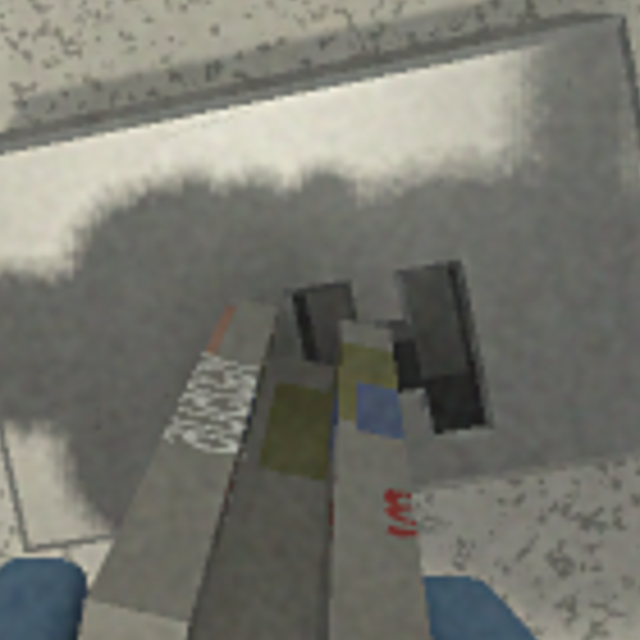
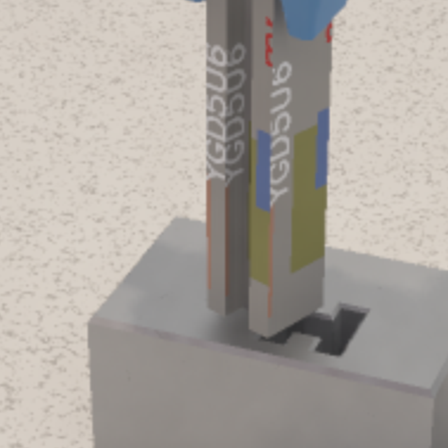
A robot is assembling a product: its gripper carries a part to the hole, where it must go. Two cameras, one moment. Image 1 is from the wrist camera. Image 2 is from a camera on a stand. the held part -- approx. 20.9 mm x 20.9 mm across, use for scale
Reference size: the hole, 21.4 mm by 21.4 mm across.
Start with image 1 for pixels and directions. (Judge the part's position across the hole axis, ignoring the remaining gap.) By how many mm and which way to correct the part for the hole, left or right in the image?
12 mm right
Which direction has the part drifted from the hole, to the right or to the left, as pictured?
It has drifted to the left.
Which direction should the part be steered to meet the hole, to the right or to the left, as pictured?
It should be steered to the right.
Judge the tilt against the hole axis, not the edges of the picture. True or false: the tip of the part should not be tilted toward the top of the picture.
False
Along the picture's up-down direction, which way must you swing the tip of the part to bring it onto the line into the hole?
Upward
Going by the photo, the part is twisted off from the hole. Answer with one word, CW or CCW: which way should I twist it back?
CCW
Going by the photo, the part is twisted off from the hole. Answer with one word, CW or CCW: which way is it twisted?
CW
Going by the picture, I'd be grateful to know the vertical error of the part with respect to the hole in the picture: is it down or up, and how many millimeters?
Down, 4 mm
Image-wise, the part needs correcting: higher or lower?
Higher
